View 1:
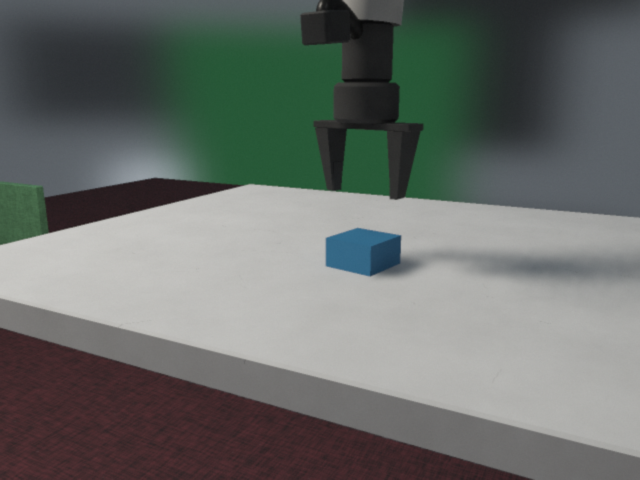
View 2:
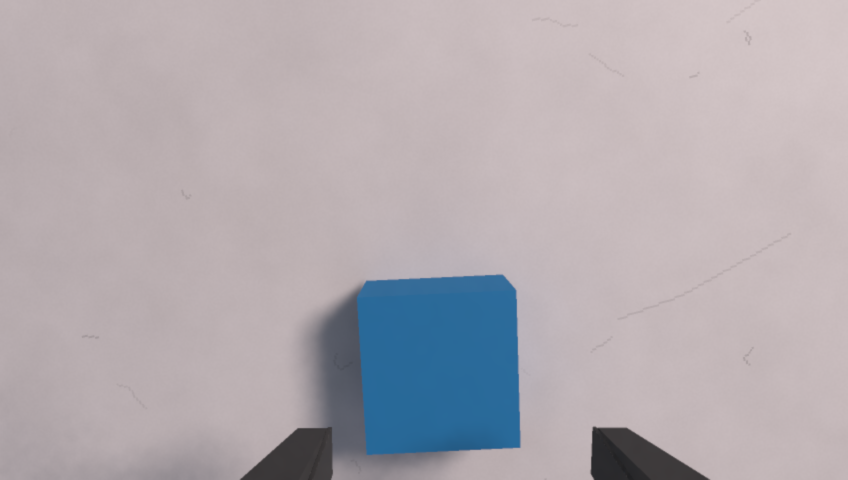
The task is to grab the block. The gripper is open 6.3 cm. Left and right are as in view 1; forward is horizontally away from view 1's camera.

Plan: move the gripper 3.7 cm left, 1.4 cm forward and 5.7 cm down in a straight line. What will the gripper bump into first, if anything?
The block
